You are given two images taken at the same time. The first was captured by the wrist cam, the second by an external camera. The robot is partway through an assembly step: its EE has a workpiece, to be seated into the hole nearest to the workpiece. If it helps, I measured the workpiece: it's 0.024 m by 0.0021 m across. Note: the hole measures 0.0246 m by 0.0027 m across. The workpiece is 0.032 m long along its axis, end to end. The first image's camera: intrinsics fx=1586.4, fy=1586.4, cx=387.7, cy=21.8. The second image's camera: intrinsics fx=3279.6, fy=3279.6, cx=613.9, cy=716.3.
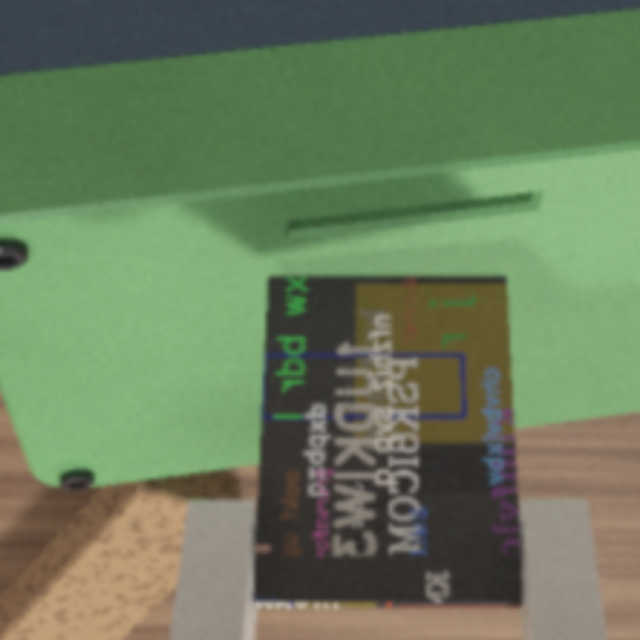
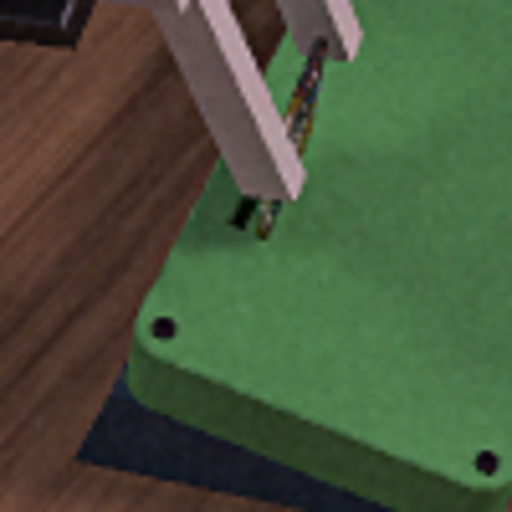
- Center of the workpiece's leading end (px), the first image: (387, 279)
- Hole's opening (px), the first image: (414, 215)
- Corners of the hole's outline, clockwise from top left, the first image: (292, 223), (535, 194), (532, 208), (292, 236)
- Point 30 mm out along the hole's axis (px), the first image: (470, 509)
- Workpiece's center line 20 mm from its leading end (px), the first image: (387, 473)
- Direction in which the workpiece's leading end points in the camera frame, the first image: [0.00, -0.81, 0.58]
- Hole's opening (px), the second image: (262, 177)
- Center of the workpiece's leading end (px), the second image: (283, 185)
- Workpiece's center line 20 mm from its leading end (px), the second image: (293, 128)
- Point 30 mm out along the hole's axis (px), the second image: (286, 71)
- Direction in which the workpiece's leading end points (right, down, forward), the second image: [-0.18, 0.35, 0.92]
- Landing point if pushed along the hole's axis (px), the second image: (280, 199)
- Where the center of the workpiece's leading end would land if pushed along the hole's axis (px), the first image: (380, 241)
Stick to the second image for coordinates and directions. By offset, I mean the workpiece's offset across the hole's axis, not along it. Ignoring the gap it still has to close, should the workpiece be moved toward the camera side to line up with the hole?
No
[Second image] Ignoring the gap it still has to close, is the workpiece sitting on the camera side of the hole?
Yes
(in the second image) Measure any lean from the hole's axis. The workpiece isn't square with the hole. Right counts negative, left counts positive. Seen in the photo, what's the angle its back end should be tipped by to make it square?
-1.7°
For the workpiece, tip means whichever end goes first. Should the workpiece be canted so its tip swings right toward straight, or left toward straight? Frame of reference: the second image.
Left
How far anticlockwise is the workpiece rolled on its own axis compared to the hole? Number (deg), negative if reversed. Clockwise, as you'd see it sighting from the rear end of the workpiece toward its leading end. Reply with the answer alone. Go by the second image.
2.7
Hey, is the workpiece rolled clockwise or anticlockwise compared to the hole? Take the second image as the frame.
Anticlockwise
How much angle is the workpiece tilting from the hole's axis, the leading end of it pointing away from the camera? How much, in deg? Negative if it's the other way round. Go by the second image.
8.8
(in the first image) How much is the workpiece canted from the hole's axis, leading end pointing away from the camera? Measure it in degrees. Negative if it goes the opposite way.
1.3
